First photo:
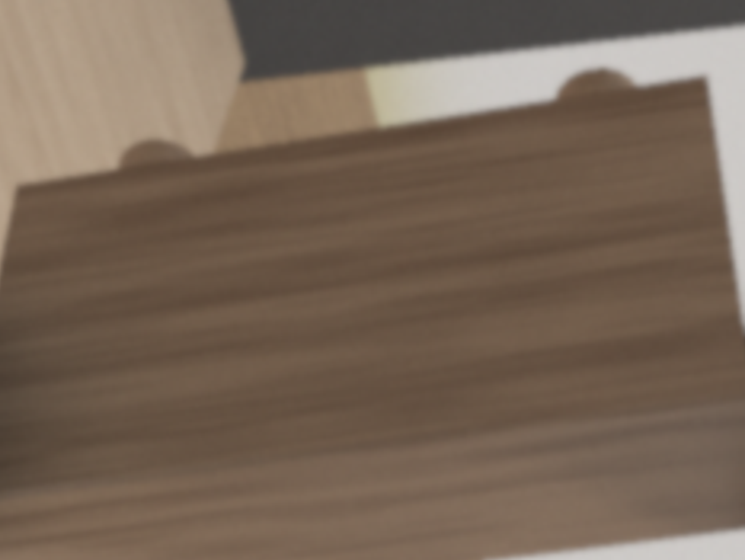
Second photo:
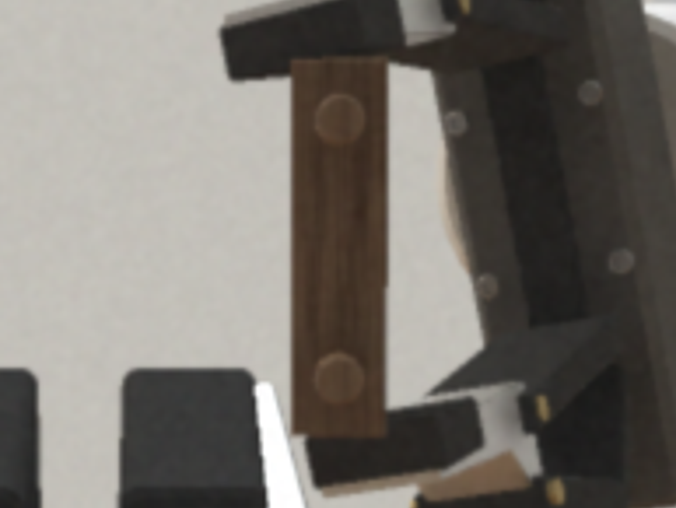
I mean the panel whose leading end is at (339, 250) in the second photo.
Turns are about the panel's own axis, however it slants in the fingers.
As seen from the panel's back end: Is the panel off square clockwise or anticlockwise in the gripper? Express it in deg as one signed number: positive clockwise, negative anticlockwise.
-12

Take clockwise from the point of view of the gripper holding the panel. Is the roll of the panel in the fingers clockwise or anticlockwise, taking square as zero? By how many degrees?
anticlockwise, 12°

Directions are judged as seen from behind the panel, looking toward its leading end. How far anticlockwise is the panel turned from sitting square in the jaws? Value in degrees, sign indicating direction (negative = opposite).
12
